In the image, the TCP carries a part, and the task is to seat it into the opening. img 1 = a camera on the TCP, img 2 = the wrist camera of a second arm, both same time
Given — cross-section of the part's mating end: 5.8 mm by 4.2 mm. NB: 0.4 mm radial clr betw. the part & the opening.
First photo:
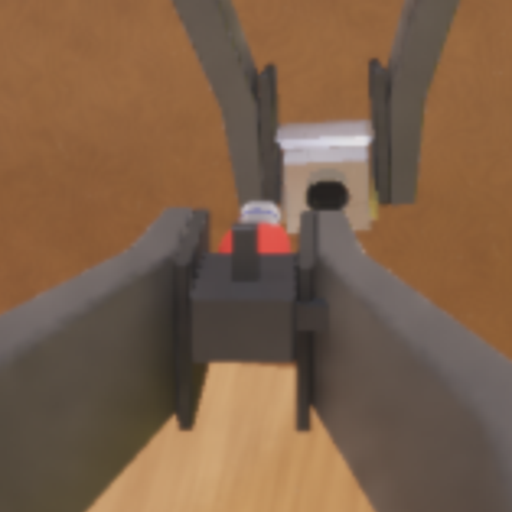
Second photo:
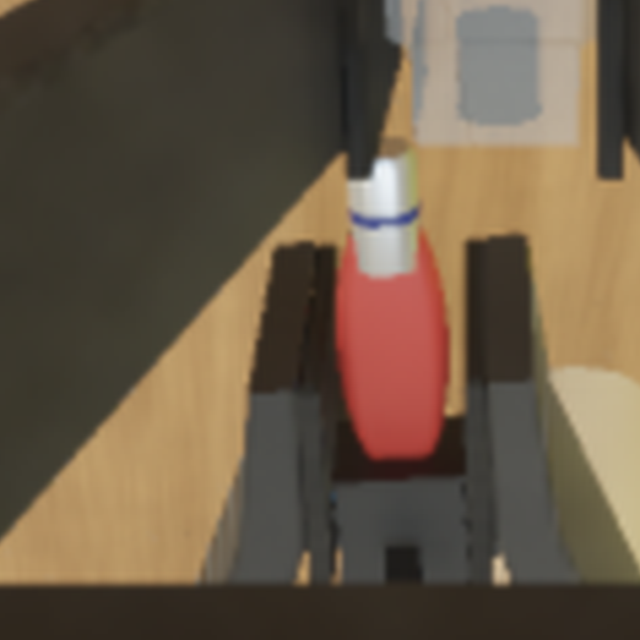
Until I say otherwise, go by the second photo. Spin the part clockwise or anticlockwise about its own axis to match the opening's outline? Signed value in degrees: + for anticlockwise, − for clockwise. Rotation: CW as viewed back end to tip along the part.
4

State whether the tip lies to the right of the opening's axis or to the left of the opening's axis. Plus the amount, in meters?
0.010 m left

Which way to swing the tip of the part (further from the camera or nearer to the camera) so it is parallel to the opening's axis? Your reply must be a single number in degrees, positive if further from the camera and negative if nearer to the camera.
0

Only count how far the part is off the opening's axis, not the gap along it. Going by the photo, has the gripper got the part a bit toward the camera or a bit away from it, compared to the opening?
A bit away from the camera, 2 mm.

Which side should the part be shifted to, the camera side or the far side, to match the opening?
The camera side, 2 mm.
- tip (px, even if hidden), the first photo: [260, 213]
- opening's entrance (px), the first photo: [327, 197]
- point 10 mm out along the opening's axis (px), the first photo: [327, 215]
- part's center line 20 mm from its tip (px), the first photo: [254, 256]
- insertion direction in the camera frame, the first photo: [-0.01, -0.28, 0.96]
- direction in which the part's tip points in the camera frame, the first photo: [-0.02, -0.28, 0.96]
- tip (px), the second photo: [380, 148]
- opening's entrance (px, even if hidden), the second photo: [499, 108]
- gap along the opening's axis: 0.004 m
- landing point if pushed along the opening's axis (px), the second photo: [378, 102]
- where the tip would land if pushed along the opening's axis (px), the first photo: [262, 205]

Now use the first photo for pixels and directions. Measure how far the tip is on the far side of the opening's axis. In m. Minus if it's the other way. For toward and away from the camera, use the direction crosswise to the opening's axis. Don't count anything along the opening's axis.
0.002

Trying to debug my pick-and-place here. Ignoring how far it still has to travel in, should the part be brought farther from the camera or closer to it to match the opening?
Closer
